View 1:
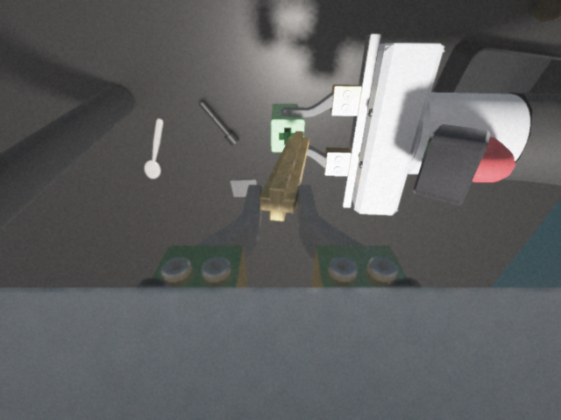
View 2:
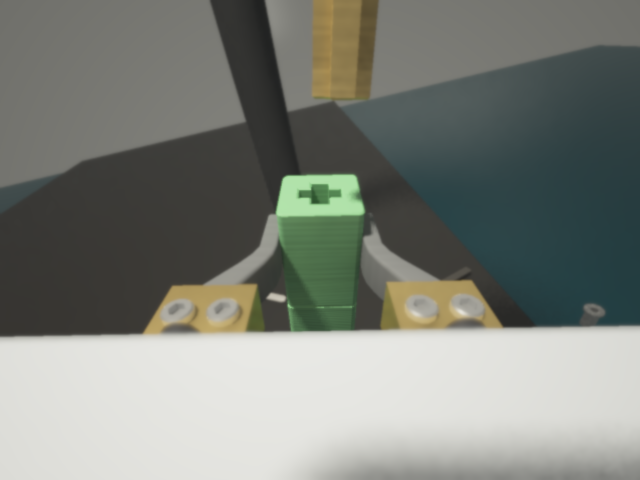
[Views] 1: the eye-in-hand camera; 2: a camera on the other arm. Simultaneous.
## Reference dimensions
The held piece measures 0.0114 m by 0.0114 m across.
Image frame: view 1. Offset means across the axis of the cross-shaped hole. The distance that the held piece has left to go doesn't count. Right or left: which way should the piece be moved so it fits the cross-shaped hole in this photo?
left
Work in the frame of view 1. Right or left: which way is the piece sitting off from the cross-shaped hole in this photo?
right
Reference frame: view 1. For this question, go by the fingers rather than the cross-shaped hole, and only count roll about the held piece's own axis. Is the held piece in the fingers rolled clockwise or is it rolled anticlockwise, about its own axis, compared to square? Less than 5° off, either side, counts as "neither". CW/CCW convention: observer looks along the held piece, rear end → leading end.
neither
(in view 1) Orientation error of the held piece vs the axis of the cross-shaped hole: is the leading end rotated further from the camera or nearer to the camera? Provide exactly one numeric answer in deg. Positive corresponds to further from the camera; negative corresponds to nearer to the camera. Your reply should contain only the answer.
4
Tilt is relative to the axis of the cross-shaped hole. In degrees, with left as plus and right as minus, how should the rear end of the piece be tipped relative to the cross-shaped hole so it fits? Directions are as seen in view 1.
-9°
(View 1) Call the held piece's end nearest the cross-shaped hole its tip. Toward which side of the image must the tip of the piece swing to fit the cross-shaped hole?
Left
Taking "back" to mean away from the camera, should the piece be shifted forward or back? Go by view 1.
back
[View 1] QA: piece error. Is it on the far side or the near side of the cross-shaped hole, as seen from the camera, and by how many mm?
Near side, 3.1 mm
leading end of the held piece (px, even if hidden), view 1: (299,140)
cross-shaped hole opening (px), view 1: (287,136)
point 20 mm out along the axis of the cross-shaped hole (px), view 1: (289,145)
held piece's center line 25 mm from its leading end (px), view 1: (294,153)
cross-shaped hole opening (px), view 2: (320,192)
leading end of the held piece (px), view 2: (340,99)
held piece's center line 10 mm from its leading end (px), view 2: (343,40)
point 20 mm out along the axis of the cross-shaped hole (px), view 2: (318,114)
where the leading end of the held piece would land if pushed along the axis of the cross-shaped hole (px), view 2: (337,202)
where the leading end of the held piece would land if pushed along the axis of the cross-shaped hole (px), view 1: (296,129)
